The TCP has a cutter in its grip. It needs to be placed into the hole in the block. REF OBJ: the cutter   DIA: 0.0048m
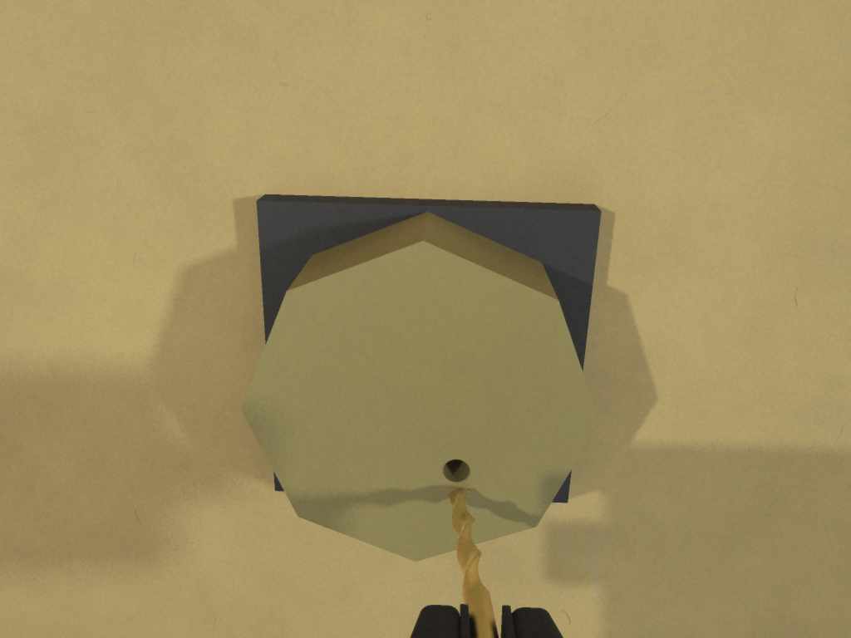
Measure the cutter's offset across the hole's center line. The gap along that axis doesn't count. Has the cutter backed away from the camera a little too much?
Yes
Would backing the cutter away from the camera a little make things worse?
Yes
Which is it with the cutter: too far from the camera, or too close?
Too far from the camera, 5.4 mm.
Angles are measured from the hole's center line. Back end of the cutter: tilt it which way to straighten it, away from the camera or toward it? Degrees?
Away from the camera, 6°
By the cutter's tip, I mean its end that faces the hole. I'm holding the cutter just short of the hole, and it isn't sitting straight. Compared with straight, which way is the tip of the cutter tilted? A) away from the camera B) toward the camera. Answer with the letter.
A
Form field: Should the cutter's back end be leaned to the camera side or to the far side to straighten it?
The back end should be leaned 6° to the far side.
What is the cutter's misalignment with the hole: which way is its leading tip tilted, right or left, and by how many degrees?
Left, 4 degrees
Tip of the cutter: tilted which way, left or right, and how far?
4° to the left
